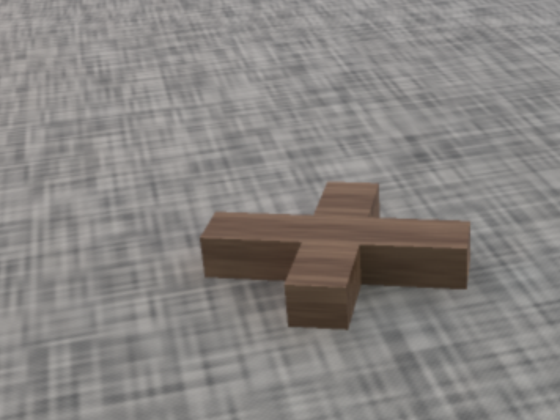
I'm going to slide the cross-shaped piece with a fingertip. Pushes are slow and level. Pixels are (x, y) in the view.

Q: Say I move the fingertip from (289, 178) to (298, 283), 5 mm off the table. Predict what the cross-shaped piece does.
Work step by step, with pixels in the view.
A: In the view, it goes mostly down.
The center of mass is at (336, 249). Projected to the push's height, it's at (337, 253).
The push's line passes left of the center of mass.
Pushing down, left of the center of mass, turns it counterclockwise.
Answer: It slides, and turns counterclockwise by about 30° (seen from above).
